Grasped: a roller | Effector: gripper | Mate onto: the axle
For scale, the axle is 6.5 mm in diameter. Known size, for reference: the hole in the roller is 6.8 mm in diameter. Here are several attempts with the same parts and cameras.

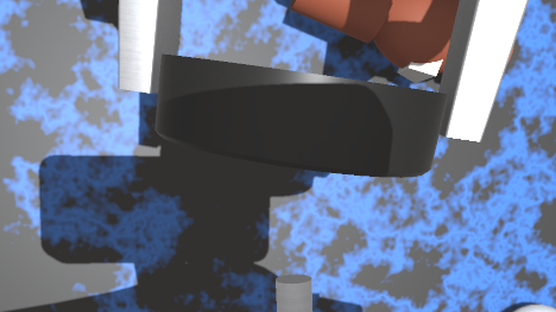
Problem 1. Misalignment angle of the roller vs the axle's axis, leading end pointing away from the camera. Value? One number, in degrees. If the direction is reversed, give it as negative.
3
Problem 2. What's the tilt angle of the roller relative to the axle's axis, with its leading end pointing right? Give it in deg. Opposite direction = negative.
-11
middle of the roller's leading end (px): (290, 150)
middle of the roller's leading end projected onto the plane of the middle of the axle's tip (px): (295, 276)

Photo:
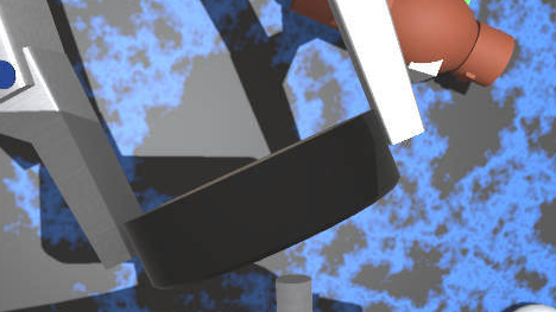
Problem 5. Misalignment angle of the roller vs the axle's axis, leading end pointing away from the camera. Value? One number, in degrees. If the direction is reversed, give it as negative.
-3
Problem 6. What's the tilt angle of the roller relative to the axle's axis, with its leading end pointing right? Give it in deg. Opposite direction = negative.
21
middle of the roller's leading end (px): (274, 232)
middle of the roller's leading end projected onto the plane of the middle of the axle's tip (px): (276, 277)

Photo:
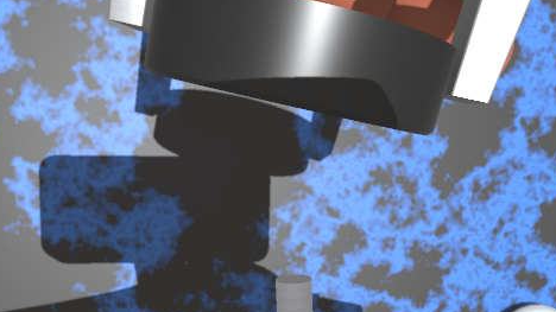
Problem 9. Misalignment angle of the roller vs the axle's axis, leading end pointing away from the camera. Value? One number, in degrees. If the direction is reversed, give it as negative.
1
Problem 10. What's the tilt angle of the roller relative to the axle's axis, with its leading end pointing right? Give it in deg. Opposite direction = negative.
-16
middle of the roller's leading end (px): (286, 103)
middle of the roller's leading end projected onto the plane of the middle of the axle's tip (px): (293, 282)

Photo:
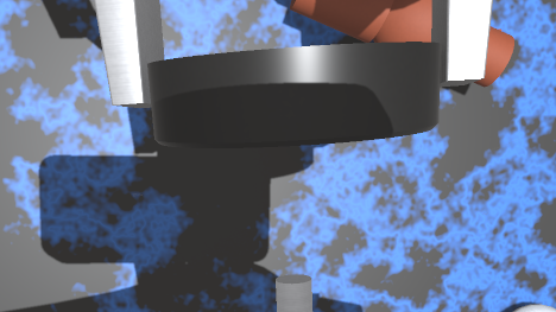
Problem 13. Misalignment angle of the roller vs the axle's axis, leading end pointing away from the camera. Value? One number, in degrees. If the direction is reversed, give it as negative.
2
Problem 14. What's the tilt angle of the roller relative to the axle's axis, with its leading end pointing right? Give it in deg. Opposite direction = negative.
0
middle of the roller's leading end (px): (293, 133)
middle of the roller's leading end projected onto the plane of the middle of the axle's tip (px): (298, 276)

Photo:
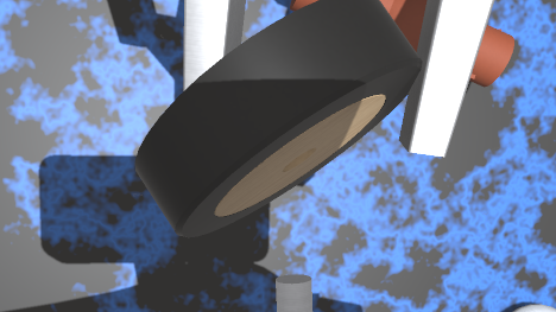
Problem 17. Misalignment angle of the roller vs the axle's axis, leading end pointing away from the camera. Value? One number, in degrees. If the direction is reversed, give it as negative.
-16
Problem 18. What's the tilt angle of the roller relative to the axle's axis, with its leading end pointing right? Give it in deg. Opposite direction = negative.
31
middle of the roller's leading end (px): (299, 160)
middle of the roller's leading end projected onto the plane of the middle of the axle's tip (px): (303, 284)

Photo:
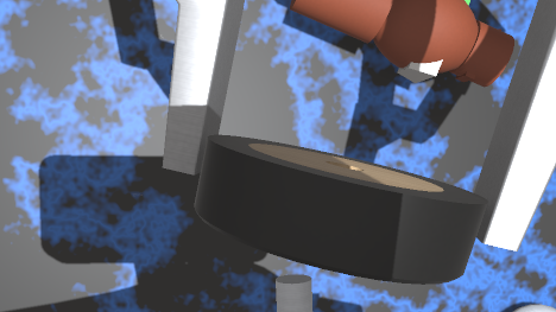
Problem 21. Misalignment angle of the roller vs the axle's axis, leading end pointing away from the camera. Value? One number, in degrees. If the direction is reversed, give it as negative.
1
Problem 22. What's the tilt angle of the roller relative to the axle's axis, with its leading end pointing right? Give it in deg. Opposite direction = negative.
-16
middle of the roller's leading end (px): (325, 236)
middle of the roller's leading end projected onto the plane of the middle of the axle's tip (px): (326, 278)

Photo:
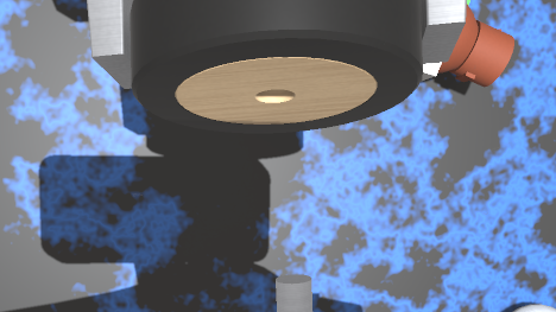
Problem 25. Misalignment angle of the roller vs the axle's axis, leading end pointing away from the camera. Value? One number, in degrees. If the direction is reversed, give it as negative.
-17
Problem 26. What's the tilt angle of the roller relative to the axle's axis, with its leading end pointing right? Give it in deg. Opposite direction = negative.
-1
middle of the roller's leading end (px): (275, 96)
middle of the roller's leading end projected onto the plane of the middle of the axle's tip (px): (282, 279)

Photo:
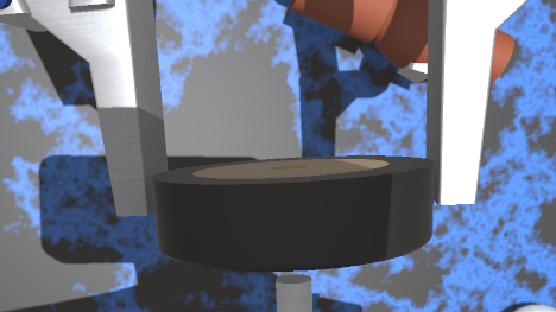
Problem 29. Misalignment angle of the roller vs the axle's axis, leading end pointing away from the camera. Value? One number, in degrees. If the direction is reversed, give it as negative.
0
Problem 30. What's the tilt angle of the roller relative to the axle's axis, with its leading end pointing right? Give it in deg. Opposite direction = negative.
0
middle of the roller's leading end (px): (292, 239)
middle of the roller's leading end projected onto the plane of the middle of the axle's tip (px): (293, 278)
